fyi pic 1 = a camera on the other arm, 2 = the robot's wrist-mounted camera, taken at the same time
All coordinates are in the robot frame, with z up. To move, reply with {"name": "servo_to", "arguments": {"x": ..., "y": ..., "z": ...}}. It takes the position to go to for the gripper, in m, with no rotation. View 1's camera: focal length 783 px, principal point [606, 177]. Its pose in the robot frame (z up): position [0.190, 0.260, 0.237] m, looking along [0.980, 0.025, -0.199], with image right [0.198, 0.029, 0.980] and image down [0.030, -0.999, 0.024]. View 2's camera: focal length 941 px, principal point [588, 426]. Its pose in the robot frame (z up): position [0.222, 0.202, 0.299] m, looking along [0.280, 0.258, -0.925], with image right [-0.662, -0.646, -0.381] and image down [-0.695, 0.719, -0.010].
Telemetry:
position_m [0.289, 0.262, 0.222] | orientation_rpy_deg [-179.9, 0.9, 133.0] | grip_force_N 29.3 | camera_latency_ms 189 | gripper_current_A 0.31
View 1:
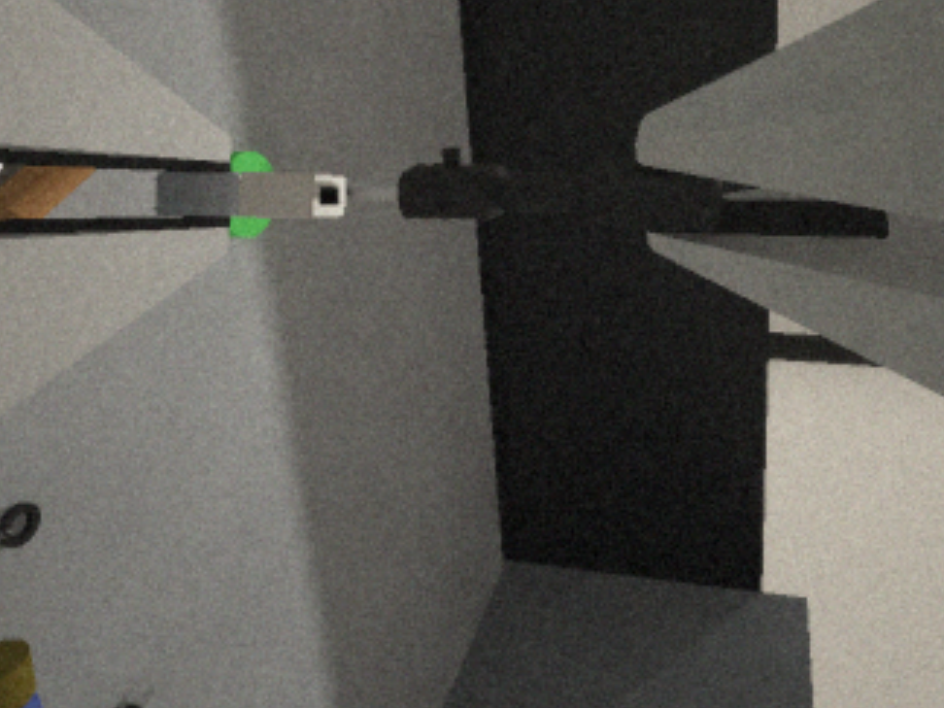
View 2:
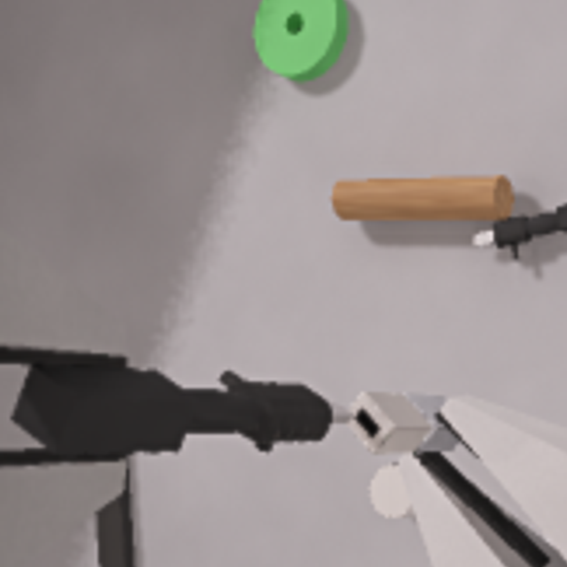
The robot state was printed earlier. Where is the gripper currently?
[0.289, 0.262, 0.222]
